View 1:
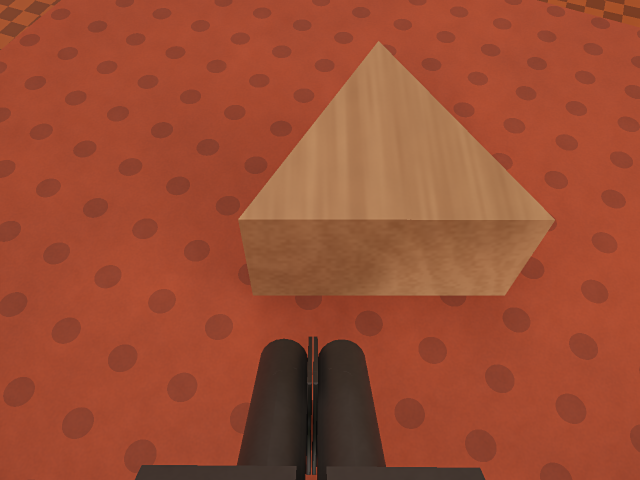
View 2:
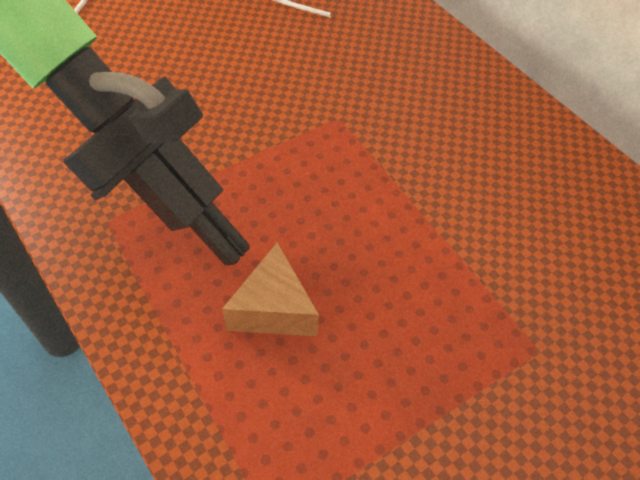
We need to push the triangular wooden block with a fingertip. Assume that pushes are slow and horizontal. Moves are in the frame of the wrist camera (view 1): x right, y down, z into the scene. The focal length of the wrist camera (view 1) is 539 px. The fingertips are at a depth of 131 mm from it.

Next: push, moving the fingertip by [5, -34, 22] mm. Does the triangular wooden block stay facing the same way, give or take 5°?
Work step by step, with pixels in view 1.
The push goes from [312, 376] to [329, 236].
In view 1, it goes mostly up.
The center of mass is at [381, 196]. Projected to the push's height, it's at [379, 206].
The push's line passes left of the center of mass.
Pushing up, left of the center of mass, turns it clockwise.
Answer: No.

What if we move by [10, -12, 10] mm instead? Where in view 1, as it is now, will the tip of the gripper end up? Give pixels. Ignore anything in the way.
[352, 322]

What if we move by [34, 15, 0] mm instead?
[451, 438]
